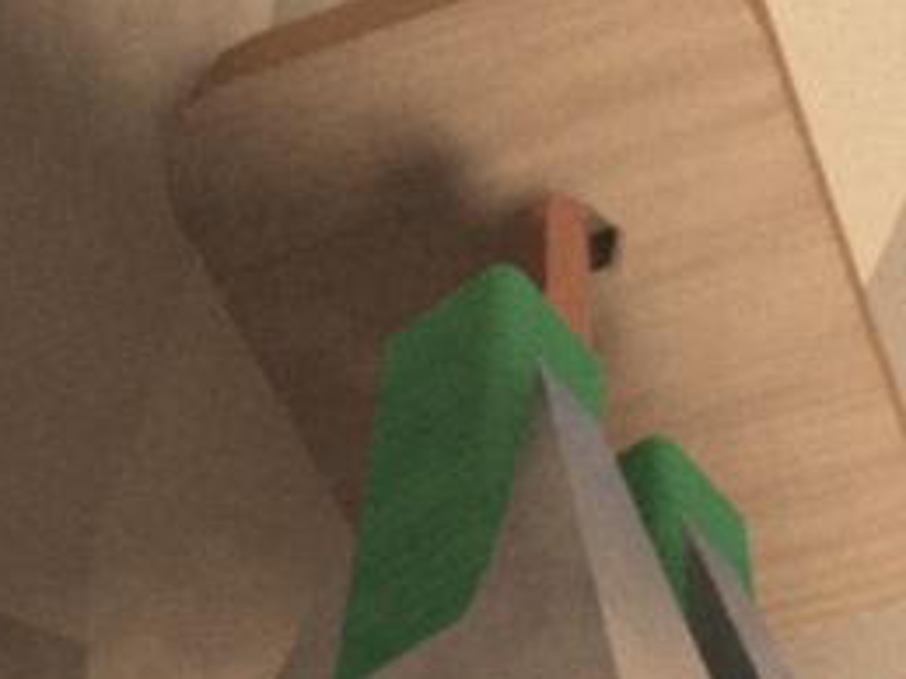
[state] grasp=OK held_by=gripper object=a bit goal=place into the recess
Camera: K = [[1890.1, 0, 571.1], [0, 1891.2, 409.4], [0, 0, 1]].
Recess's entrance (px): (577, 247)
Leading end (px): (554, 221)
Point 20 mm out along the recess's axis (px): (560, 395)
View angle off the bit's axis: 28°
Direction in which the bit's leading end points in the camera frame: [0.00, -0.55, 0.83]
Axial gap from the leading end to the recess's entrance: 1.4 mm
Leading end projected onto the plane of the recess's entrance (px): (555, 212)
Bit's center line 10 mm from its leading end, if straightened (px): (544, 291)
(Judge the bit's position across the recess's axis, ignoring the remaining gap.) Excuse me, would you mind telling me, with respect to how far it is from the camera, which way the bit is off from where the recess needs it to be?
Too near the camera
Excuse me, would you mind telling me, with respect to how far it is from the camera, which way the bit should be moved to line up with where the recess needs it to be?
Farther from the camera
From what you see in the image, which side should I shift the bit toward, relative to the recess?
The right
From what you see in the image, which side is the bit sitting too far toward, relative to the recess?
The left
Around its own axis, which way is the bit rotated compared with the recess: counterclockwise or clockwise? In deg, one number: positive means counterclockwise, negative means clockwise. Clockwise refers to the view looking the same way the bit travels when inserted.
17
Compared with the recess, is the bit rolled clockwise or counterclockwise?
Counterclockwise
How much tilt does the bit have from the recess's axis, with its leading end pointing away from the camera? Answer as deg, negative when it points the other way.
2
